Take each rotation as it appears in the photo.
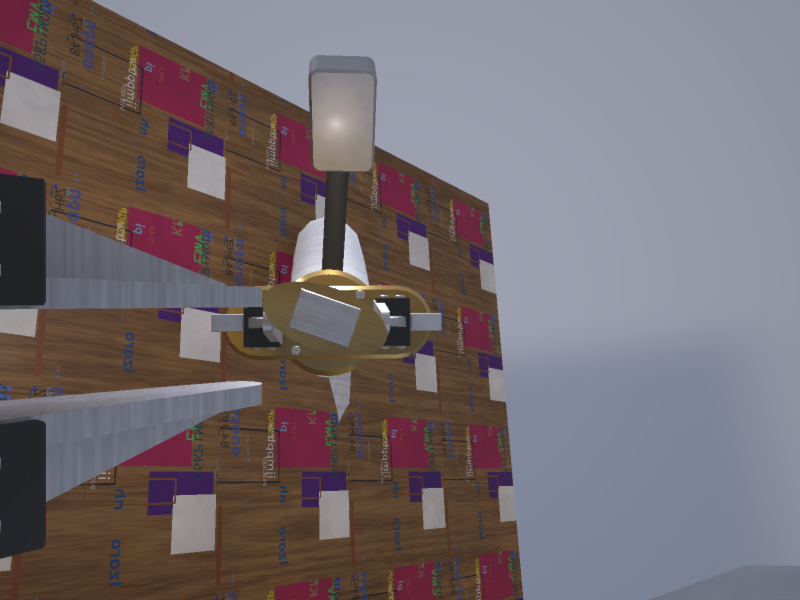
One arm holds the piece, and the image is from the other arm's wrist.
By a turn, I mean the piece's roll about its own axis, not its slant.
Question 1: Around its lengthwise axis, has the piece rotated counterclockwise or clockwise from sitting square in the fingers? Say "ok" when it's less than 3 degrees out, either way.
clockwise
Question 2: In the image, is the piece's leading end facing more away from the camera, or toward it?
toward
